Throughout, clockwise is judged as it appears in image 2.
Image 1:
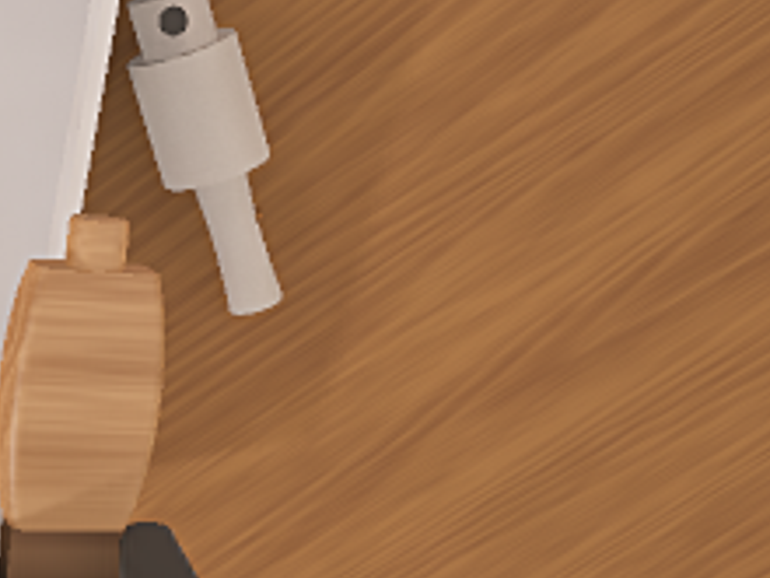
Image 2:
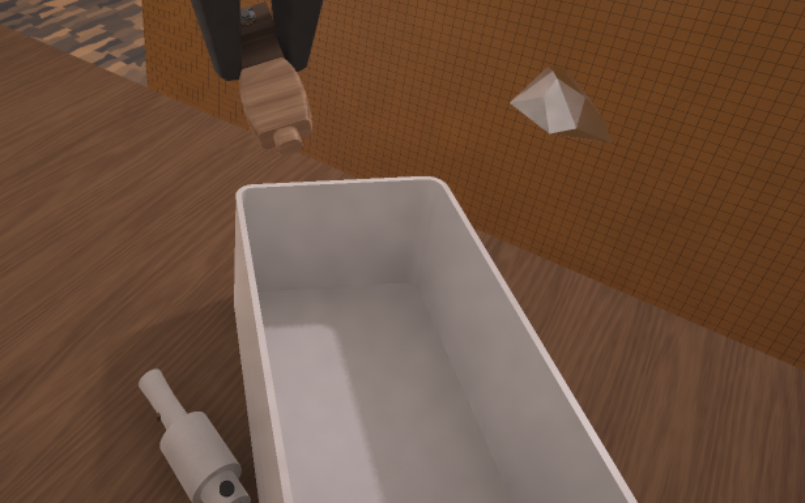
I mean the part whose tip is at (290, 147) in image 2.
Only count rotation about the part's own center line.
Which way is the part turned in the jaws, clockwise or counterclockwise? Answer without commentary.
Counterclockwise
